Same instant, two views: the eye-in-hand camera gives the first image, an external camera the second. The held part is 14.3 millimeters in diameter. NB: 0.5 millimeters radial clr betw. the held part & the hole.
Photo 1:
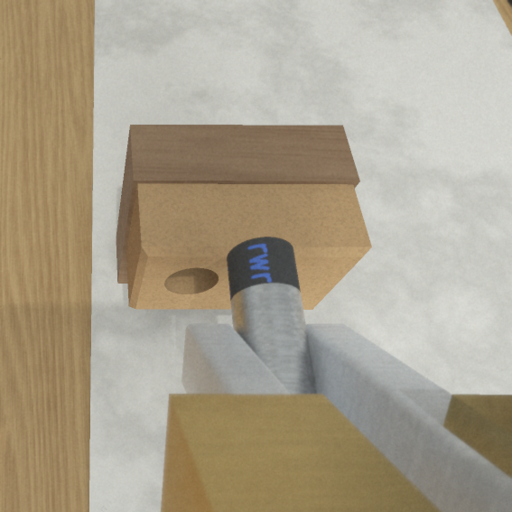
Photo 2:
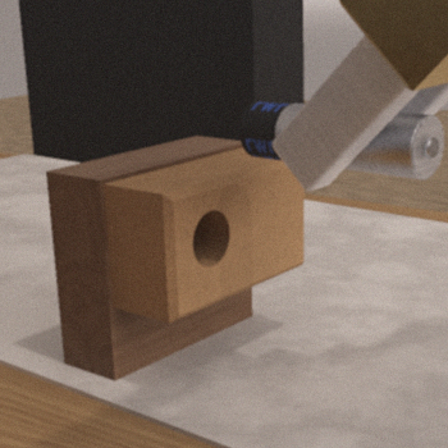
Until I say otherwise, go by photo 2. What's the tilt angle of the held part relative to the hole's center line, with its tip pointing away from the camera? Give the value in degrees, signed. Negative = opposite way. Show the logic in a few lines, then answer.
If it were straight, the held part would be seen about 53° from end-on
It's seen about 50° from end-on
Its rear end leans 53 - 50 = 3° nearer to the camera, so its tip points further from the camera
=> +3

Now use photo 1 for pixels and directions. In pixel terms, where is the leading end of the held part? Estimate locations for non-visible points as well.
[259, 254]

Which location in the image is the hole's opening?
[191, 281]

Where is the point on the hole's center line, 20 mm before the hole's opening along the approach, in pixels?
[198, 346]

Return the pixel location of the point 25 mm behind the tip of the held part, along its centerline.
[272, 356]

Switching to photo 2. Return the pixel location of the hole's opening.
[211, 238]

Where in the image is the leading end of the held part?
[256, 128]

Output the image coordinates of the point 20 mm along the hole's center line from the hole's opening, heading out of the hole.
[272, 251]

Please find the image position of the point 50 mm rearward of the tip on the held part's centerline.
[428, 147]

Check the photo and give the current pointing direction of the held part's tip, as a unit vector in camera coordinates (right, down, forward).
[-0.75, -0.20, 0.63]

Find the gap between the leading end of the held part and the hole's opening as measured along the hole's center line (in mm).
9.2 mm

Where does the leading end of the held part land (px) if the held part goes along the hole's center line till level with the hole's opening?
[228, 125]

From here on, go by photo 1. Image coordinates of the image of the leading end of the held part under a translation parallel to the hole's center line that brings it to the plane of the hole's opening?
[253, 220]
